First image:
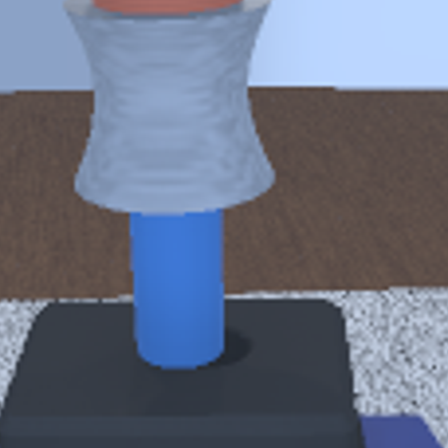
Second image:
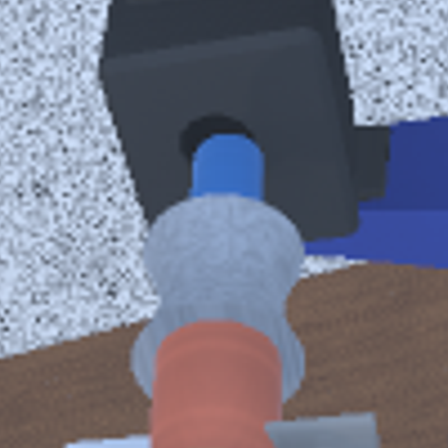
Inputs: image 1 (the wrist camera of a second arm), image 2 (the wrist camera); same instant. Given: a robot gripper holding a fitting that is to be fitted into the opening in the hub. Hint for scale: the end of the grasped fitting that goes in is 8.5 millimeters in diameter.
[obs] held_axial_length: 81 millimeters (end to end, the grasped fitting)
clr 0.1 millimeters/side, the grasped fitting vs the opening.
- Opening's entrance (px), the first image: (205, 345)
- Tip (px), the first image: (181, 348)
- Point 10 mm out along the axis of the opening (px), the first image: (202, 251)
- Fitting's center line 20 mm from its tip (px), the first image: (173, 153)
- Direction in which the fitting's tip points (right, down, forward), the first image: [0.01, 0.89, 0.46]
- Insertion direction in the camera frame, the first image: [0.01, 0.89, 0.46]
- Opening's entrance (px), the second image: (217, 145)
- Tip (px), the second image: (228, 159)
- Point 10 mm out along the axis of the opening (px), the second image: (213, 198)
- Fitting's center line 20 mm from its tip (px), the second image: (222, 271)
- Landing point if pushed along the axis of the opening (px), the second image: (228, 158)
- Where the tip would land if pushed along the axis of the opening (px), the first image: (181, 350)

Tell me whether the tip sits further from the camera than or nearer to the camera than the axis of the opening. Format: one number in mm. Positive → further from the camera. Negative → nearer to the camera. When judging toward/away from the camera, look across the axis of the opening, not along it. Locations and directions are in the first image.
-0.8

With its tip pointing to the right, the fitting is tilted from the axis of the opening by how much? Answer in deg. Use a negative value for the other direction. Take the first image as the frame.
0

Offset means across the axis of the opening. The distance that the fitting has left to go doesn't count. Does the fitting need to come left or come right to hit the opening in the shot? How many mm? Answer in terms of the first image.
Right, 2.4 mm

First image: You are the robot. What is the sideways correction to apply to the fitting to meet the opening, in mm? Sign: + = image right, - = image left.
+2.4 mm

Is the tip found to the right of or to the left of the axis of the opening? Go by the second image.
Right

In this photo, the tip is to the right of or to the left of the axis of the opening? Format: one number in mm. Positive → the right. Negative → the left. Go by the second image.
1.5
